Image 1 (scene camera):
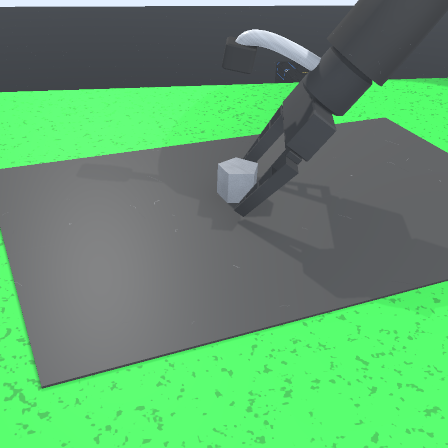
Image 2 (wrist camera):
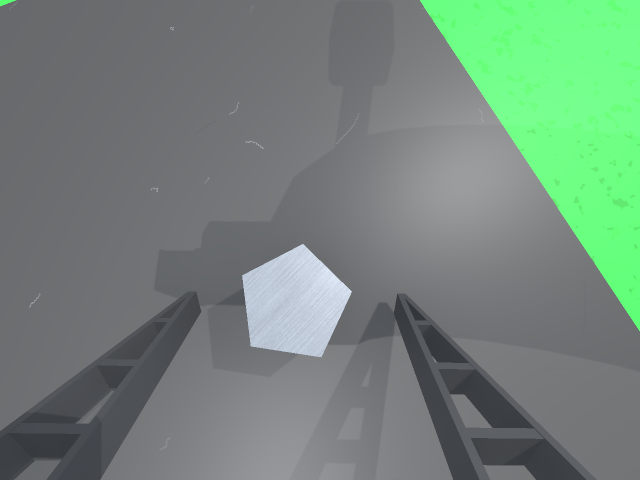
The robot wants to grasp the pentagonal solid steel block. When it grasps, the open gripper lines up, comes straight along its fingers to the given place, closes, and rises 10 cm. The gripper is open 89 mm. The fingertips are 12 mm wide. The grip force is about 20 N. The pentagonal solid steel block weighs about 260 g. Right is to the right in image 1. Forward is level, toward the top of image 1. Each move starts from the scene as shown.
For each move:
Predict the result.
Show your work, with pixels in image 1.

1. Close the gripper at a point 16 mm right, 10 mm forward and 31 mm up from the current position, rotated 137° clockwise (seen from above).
Open fingertips: [228, 142] and [290, 173]
Their height above the table: 38 mm
Way in: clear.
Between the pads: nothing. They close 4 mm short of it.
Answer: The fingers miss it, and close on air.

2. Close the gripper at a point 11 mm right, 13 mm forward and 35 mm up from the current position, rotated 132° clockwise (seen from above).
Open fingertips: [221, 139] and [287, 168]
Their height above the table: 41 mm
Way in: clear.
Between the pads: nothing. They close 7 mm short of it.
Answer: The fingers miss it, and close on air.

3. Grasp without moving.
Open fingertips: [238, 211] and [241, 170]
Their height above the table: 6 mm
Way in: clear.
The fingers overlap it by 30 mm from their tips.
Width at the pads: 36 mm
Once gripped, the pads press on it about 20° from head-on.
Weight: about 260 g
Center of mass: [238, 180]
The pads can hold that.
Answer: It's held firmly, and lifts cleanly.

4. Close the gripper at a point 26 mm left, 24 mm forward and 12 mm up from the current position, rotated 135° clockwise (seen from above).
Open fingertips: [187, 152] and [245, 183]
Their height above the table: 18 mm
Way in: a finger hits the pentagonal solid steel block at [238, 174].
Answer: A finger hits the pentagonal solid steel block on the way in.

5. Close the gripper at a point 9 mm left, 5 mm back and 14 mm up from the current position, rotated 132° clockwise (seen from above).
Open fingertips: [200, 164] and [265, 196]
Their height above the table: 20 mm
Way in: clear.
The fingers overlap it by 16 mm from their tips.
Width at the pads: 34 mm
Once gripped, the pads press on it about 20° from head-on.
Weight: about 260 g
Center of mass: [238, 180]
The pads can hold that.
Answer: It's held firmly, and lifts cleanly.

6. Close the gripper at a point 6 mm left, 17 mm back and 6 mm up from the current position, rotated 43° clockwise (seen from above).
Open fingertips: [200, 206] and [265, 179]
Their height above the table: 12 mm
Way in: clear.
The fingers overlap it by 22 mm from their tips.
Width at the pads: 33 mm
Once gripped, the pads press on it about 20° from head-on.
Weight: about 260 g
Center of mass: [238, 180]
The pads can hold that.
Answer: It's held firmly, and lifts cleanly.
